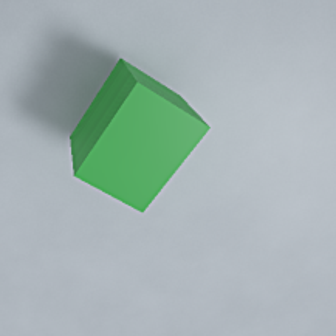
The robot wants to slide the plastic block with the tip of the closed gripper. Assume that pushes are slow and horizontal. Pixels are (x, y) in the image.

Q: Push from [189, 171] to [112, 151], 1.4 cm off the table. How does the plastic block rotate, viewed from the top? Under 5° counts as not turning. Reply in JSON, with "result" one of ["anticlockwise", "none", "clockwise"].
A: {"result": "clockwise"}
